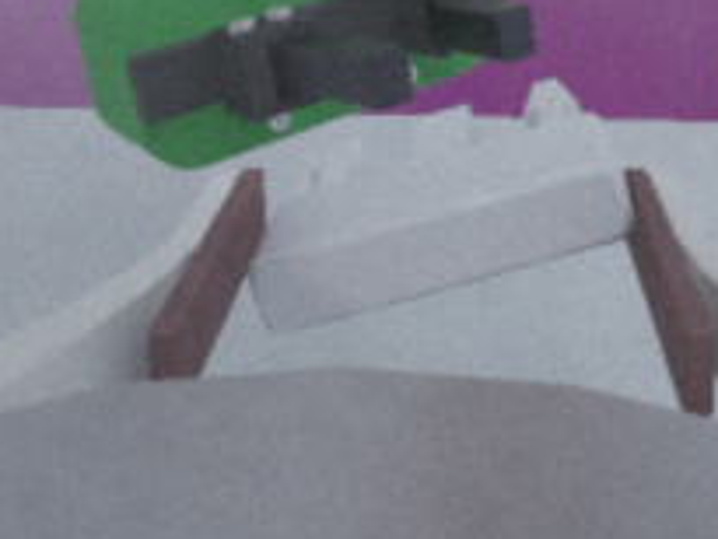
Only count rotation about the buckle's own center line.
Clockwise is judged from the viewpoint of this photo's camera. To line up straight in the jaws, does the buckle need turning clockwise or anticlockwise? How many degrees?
clockwise, 16°

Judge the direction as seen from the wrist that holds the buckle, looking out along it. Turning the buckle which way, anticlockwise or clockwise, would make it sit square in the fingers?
clockwise

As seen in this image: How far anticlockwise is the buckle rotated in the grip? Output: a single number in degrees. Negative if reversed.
16

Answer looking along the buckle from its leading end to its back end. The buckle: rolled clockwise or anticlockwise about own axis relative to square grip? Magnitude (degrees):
clockwise, 16°
